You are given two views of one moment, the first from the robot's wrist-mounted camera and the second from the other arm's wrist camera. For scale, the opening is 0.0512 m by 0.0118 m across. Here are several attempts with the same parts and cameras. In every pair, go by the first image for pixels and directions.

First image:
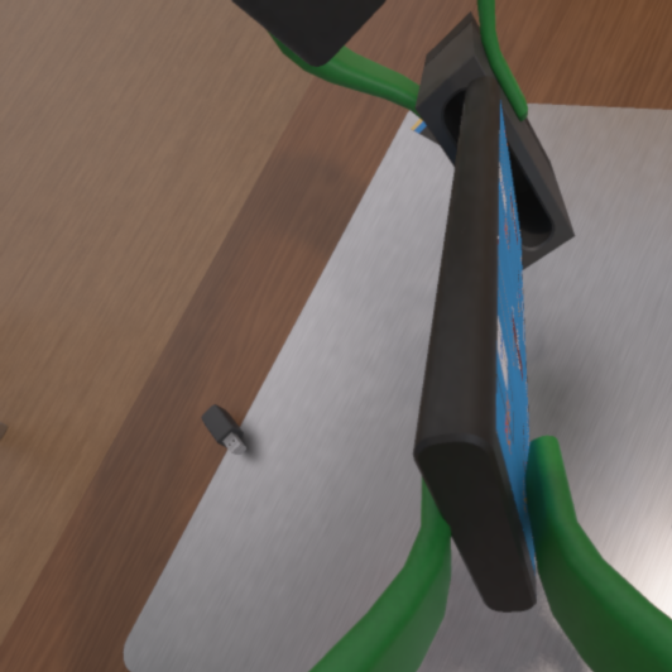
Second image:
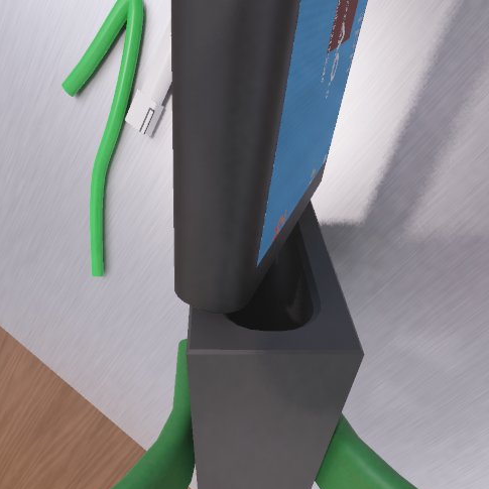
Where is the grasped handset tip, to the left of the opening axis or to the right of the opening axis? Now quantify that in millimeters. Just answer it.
1.7 mm left
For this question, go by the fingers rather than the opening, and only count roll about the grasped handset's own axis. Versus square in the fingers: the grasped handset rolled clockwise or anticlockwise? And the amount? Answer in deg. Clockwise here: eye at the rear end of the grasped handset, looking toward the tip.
14° anticlockwise
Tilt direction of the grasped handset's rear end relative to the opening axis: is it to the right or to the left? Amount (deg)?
4° left
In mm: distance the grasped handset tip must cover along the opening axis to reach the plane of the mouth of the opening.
1.1 mm

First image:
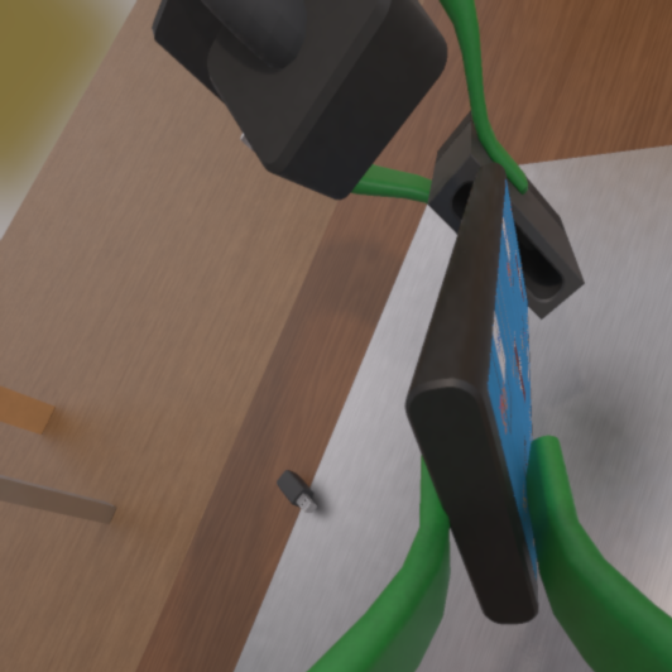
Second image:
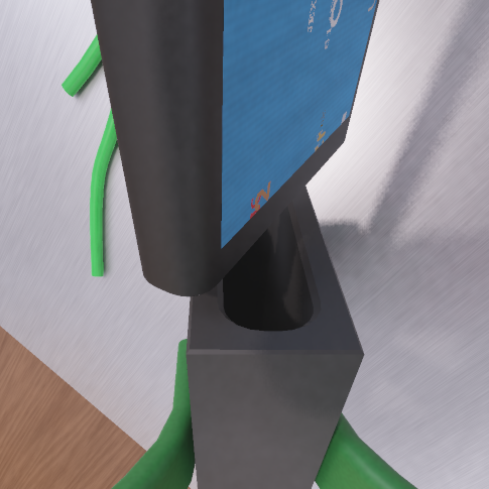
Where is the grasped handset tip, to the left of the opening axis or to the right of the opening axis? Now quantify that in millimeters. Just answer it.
2.1 mm left
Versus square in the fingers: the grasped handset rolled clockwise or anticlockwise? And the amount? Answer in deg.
14° anticlockwise
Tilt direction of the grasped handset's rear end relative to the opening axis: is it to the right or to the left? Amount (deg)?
3° left
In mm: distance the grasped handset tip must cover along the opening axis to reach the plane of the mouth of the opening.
6.3 mm

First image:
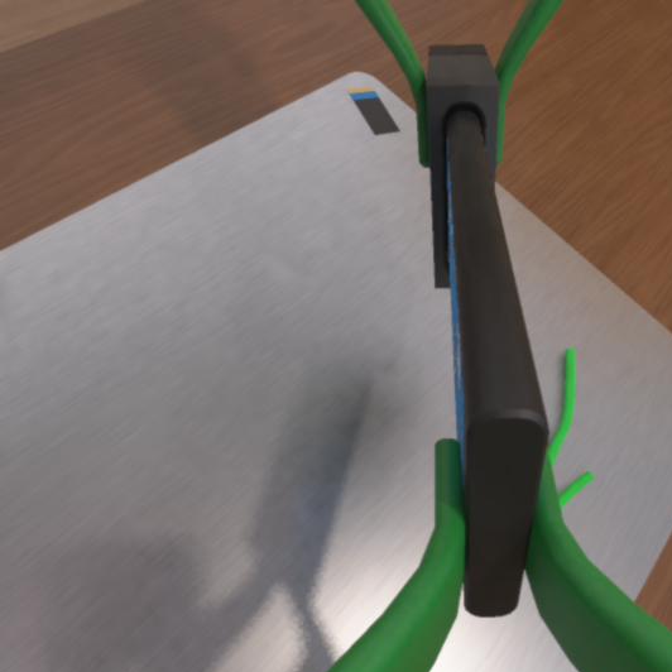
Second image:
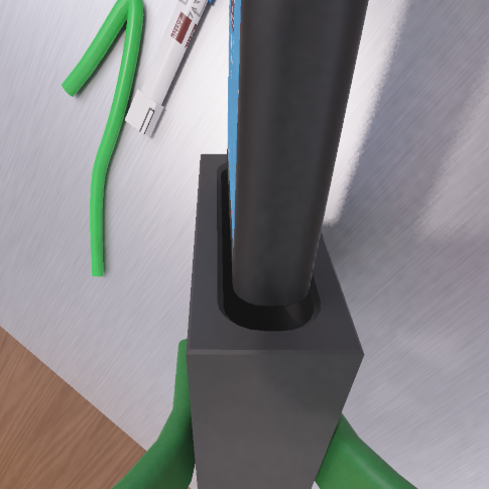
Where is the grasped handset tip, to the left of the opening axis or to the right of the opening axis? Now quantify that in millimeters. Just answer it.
0.0 mm
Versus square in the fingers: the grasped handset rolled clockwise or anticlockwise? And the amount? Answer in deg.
0°
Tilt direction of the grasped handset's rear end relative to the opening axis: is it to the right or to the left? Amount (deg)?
0°
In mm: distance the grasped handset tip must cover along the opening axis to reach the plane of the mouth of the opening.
1.6 mm

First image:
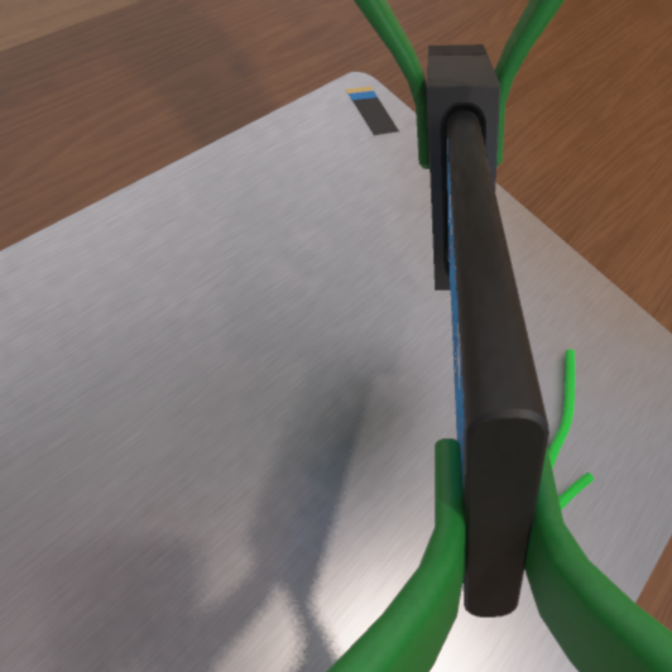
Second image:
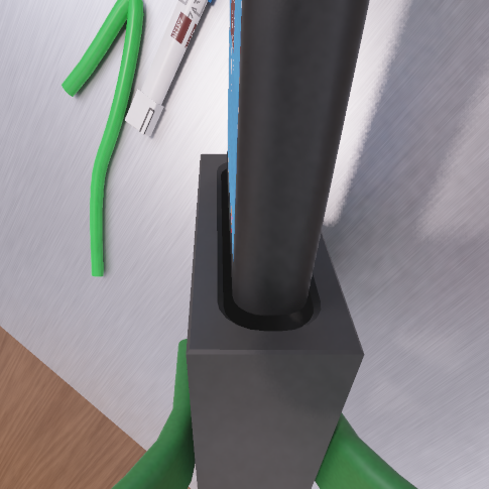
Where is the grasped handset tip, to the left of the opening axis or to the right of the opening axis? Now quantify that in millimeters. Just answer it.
0.0 mm
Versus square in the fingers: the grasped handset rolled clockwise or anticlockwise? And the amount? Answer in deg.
0°
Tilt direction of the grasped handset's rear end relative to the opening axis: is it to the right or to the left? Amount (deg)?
0°
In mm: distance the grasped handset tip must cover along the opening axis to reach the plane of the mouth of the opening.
0.1 mm

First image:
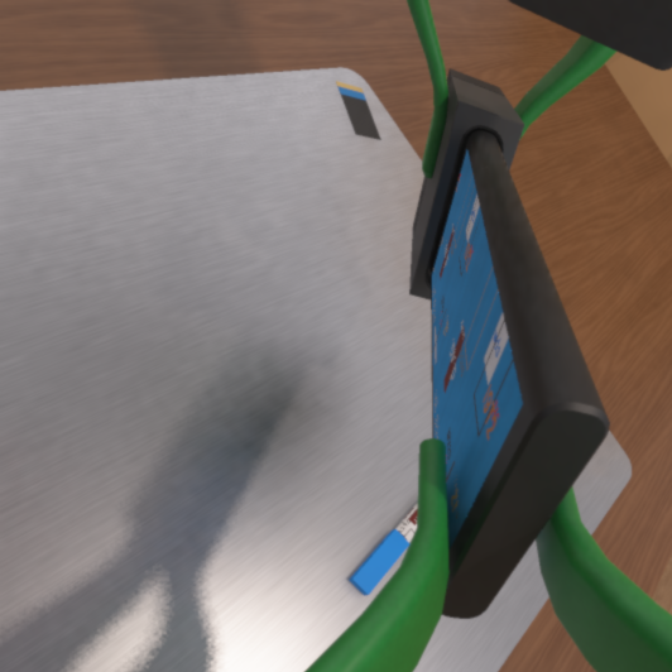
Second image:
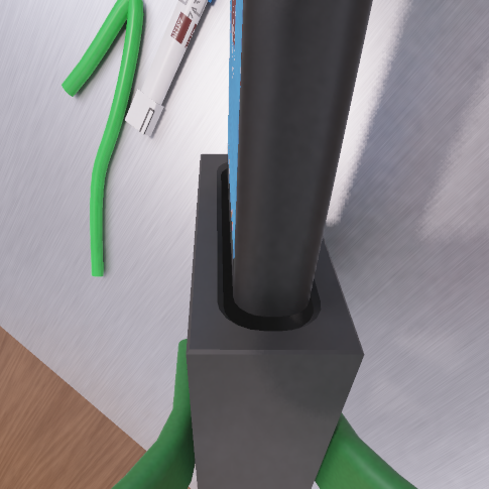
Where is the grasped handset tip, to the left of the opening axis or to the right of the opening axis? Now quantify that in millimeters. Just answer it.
0.4 mm right
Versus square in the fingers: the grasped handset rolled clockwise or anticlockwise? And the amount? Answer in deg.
18° clockwise
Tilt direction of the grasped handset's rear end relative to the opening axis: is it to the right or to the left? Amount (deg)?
0°
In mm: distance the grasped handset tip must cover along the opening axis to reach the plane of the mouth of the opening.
0.4 mm
